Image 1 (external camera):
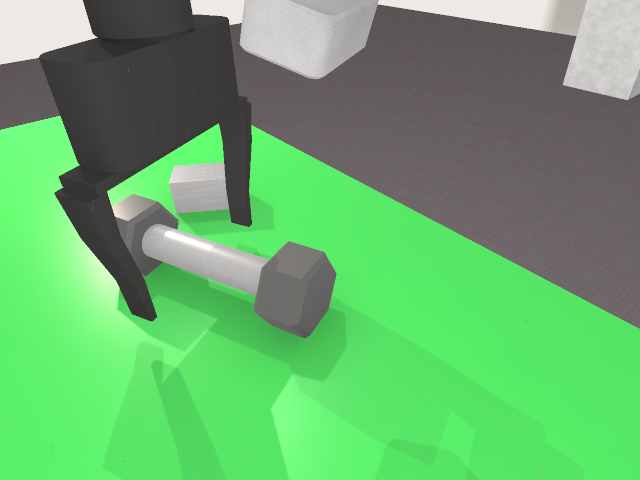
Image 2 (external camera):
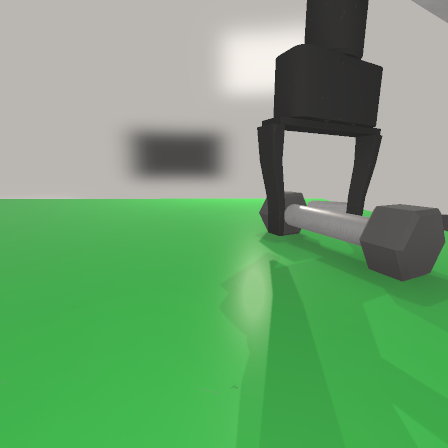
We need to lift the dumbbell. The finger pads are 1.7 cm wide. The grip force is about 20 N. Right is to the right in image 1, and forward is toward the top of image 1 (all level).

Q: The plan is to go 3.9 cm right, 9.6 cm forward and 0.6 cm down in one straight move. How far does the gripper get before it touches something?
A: About 4.0 cm
